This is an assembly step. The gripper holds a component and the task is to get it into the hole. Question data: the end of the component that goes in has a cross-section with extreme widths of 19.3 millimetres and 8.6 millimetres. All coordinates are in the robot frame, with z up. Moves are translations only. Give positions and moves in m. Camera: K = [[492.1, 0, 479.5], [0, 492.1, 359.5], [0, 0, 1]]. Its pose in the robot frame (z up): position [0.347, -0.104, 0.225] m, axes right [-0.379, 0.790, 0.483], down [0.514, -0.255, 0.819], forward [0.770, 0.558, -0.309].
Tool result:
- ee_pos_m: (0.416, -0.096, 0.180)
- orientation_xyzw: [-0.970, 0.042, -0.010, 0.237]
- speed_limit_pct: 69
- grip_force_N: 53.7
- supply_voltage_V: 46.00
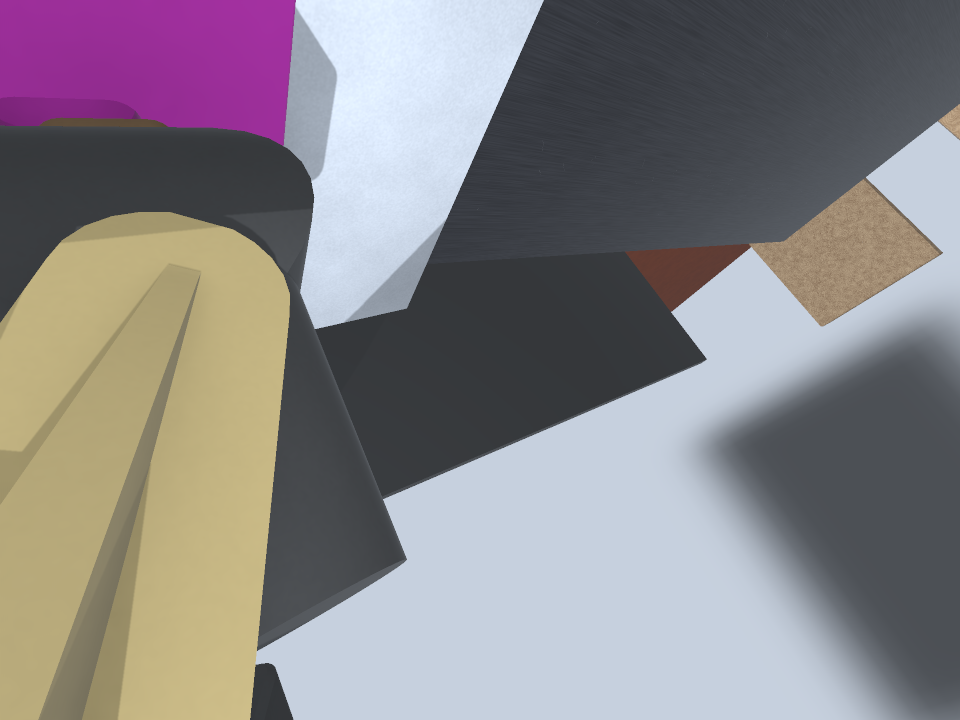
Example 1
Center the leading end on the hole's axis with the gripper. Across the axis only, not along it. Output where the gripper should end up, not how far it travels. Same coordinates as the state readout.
(0.419, -0.100, 0.180)
